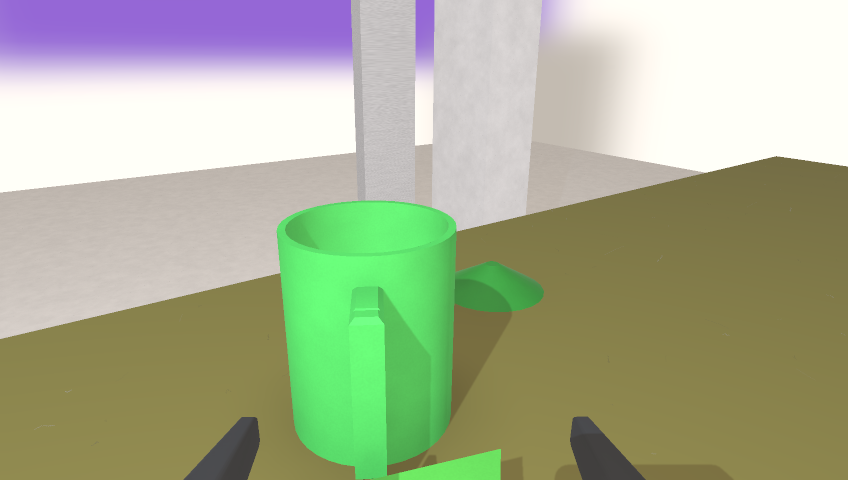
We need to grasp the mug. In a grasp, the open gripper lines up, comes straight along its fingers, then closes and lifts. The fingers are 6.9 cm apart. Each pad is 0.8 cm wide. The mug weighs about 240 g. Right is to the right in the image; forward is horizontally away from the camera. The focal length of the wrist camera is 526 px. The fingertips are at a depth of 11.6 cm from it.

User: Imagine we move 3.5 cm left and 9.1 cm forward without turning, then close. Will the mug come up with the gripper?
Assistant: No.
